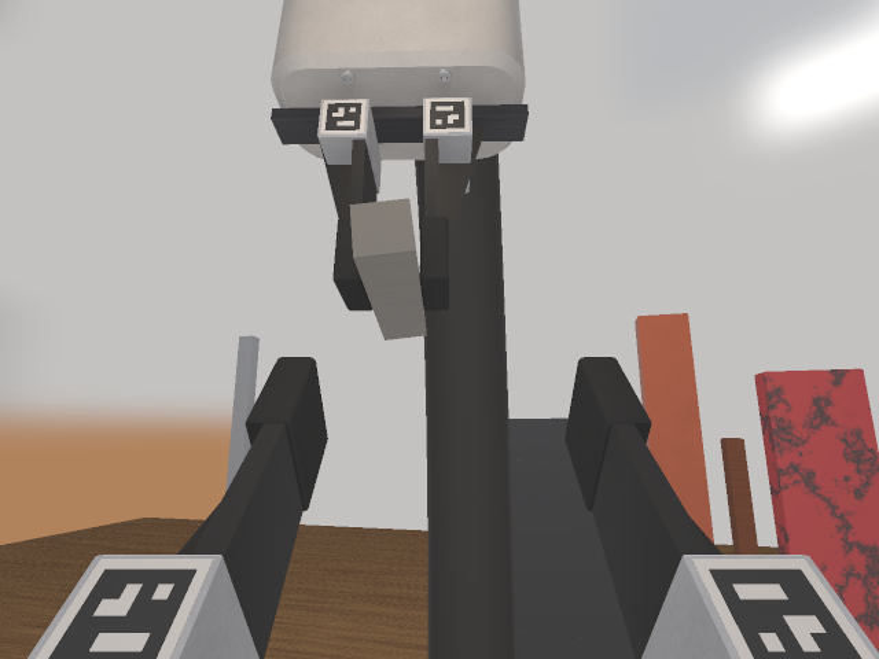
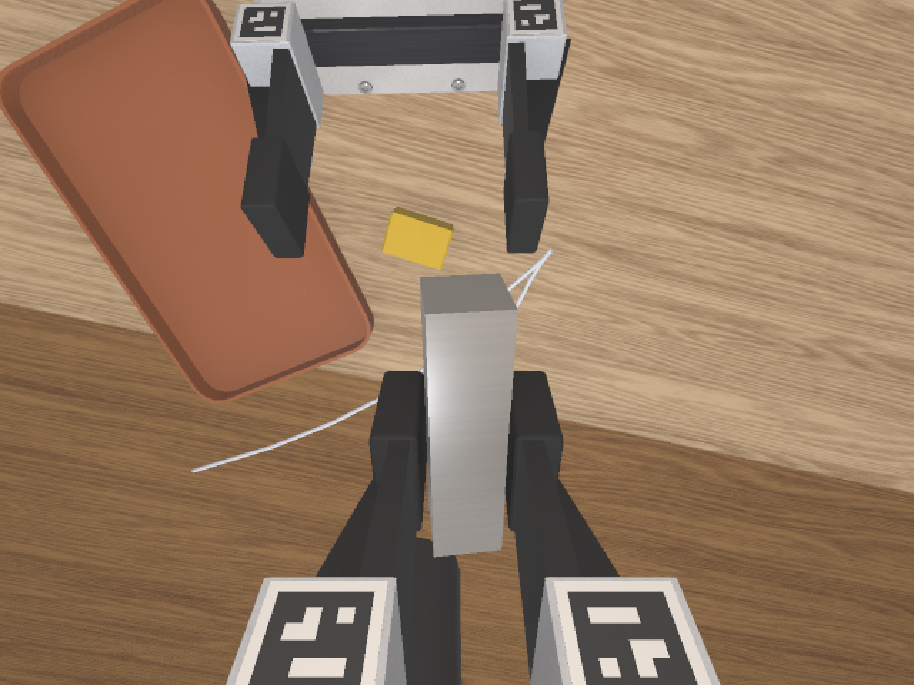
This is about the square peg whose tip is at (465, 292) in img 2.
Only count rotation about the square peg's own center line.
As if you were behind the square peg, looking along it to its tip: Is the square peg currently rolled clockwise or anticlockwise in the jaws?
clockwise
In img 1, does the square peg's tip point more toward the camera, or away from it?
toward
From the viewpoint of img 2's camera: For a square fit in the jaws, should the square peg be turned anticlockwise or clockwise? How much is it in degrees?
clockwise, 7°
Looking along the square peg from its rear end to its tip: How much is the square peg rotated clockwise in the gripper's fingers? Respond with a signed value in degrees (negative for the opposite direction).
7
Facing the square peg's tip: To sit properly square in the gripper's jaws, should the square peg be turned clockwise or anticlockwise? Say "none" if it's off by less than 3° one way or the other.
clockwise
